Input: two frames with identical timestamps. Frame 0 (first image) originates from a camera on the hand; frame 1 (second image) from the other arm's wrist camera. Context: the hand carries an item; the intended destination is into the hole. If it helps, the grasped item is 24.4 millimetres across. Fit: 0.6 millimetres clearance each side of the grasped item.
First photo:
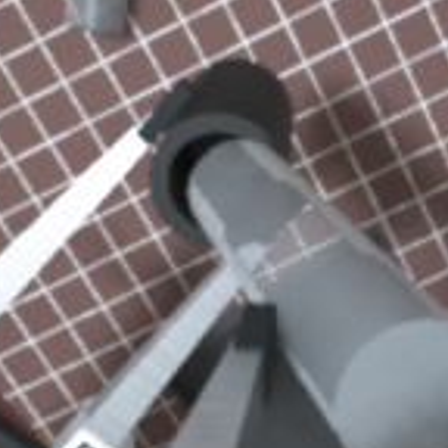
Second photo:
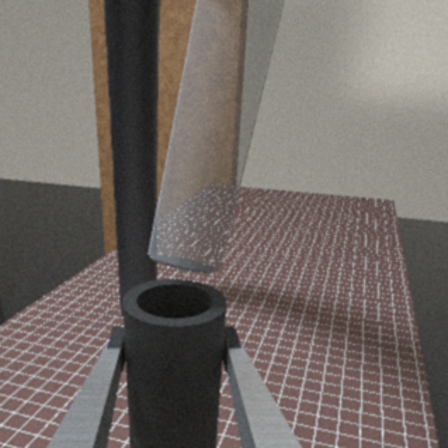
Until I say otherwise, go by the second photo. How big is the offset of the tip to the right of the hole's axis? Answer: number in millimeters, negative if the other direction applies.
2.9

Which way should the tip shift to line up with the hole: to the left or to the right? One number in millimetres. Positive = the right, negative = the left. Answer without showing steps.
-2.9

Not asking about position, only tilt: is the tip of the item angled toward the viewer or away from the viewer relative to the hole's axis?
Toward

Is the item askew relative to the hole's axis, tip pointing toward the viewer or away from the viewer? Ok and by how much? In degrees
12 deg toward

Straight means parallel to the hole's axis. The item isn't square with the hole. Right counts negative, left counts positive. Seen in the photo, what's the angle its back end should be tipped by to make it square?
11°

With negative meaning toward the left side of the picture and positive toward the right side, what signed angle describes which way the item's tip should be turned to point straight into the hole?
+11°

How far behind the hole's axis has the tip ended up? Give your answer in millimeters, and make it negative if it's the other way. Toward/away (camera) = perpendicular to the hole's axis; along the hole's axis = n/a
5.1
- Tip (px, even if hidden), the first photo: [239, 189]
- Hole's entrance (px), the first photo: [219, 183]
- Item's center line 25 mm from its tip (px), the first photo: [265, 219]
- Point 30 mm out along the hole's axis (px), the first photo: [209, 221]
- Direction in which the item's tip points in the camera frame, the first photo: [-0.33, -0.37, 0.87]
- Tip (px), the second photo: [184, 263]
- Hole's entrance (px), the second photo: [174, 300]
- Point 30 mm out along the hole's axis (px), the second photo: [175, 211]
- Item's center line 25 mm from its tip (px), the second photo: [200, 186]
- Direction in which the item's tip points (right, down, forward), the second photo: [-0.21, 0.93, 0.30]
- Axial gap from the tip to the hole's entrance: 11.0 mm
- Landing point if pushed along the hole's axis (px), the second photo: [183, 293]
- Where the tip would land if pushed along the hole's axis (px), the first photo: [242, 176]

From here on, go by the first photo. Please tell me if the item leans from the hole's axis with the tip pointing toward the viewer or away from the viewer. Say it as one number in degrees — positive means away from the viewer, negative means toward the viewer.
5

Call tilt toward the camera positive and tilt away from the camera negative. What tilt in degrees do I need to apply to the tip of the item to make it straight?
+5°
